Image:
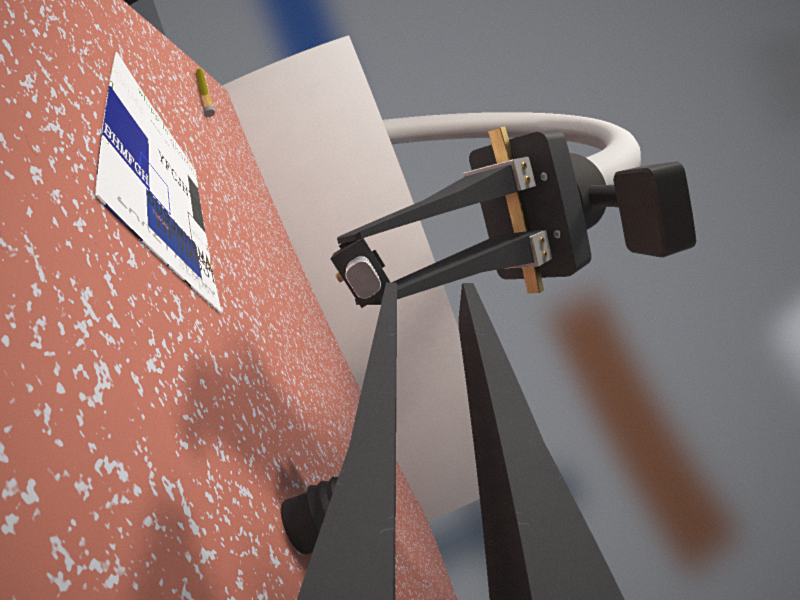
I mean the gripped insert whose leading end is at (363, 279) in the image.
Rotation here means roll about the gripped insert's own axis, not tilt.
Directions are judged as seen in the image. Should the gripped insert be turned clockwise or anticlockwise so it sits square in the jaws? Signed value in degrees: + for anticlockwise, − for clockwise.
-15.7
